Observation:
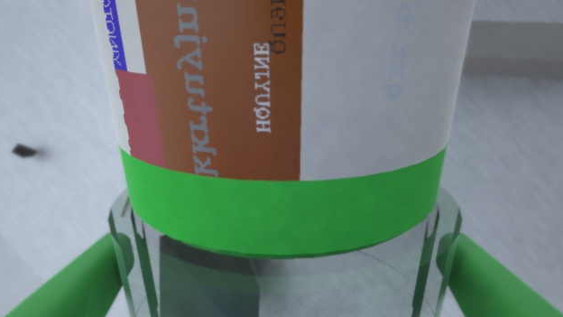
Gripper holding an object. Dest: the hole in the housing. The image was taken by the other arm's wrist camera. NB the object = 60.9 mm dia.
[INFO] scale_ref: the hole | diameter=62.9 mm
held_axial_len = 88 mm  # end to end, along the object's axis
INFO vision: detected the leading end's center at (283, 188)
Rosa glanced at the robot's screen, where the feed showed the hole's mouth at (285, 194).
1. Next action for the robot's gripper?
It's lined up and straight, so slide it straight in.
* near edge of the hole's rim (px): (285, 276)
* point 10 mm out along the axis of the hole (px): (285, 148)
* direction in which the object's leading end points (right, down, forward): [0.00, 0.87, 0.49]
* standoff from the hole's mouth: 1.5 mm
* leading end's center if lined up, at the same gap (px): (285, 188)
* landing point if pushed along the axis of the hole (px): (283, 195)
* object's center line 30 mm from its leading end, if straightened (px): (282, 28)
